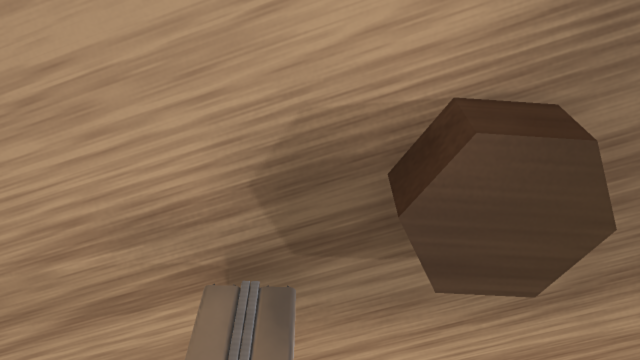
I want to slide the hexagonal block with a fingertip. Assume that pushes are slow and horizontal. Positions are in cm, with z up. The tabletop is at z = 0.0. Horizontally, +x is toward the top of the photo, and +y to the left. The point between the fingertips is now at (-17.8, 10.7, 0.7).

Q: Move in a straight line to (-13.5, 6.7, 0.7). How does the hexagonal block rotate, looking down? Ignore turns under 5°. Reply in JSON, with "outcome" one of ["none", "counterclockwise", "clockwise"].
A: {"outcome": "clockwise"}

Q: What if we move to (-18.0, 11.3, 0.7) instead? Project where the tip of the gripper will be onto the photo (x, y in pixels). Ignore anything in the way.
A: (221, 306)

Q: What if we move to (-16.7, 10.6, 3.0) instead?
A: (234, 355)
